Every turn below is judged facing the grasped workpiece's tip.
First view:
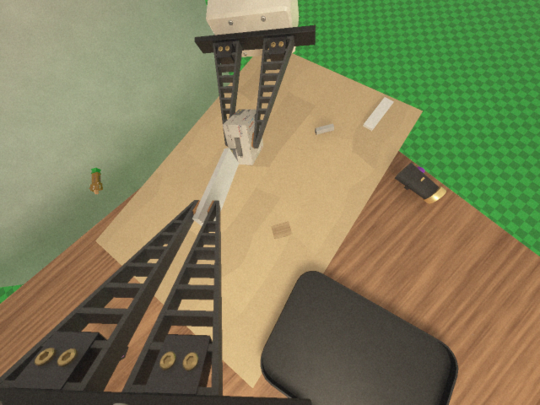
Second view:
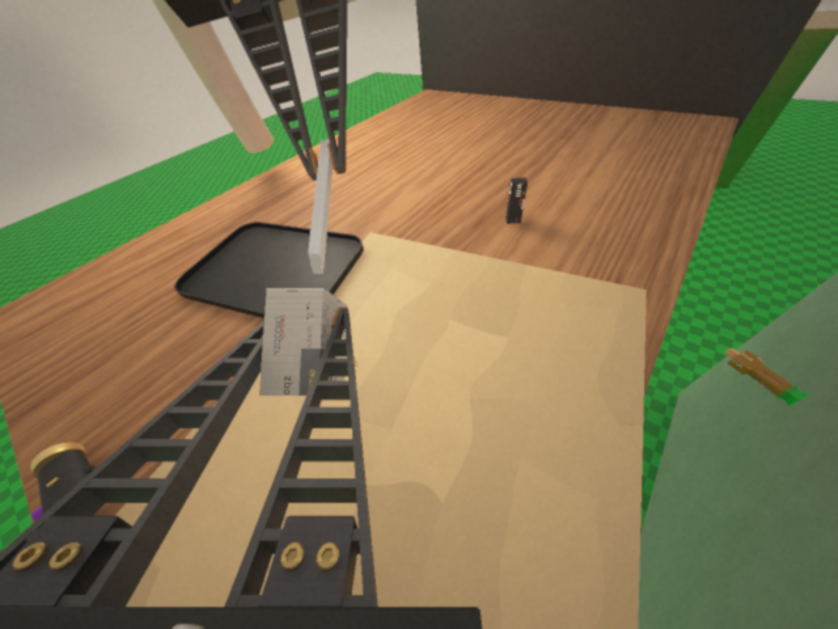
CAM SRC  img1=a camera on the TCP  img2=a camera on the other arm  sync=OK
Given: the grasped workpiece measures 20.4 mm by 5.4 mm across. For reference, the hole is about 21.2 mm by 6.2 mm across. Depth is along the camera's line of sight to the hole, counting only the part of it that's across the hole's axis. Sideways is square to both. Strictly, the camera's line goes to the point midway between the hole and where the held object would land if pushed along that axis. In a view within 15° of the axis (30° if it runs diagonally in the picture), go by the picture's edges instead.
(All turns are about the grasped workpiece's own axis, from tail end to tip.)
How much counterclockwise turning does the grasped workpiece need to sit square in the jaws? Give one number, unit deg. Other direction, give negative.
19.0

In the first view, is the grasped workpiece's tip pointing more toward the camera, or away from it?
Away
